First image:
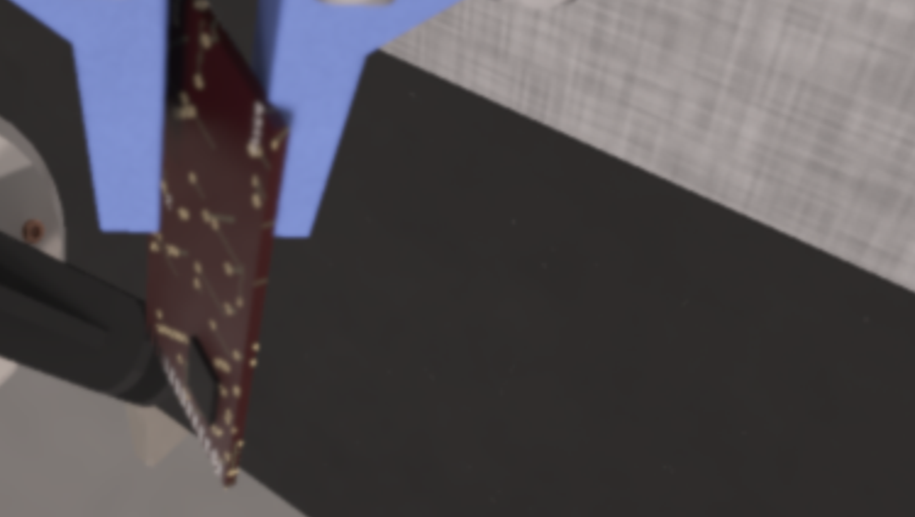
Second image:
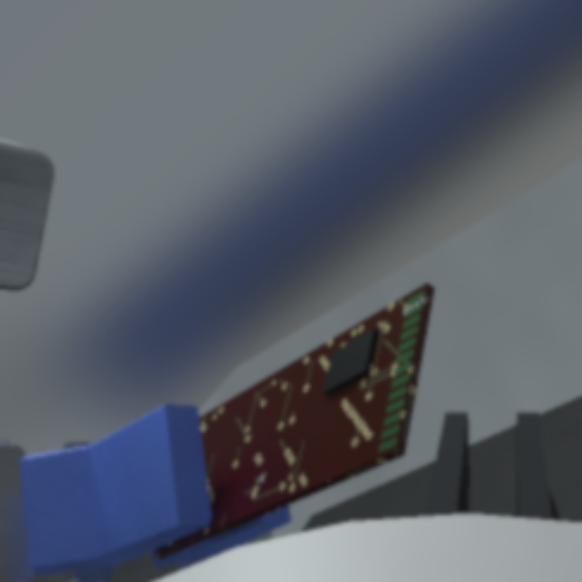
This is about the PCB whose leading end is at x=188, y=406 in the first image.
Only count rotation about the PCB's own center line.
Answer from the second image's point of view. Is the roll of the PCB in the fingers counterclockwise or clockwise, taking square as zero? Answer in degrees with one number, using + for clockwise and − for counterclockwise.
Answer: 24

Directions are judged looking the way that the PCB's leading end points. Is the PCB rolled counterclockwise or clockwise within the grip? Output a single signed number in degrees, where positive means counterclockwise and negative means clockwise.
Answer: 24

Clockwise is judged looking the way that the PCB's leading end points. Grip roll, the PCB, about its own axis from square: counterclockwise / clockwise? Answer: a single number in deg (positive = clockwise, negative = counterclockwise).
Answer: -24

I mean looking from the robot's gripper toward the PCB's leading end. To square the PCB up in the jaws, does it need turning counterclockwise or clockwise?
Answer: clockwise
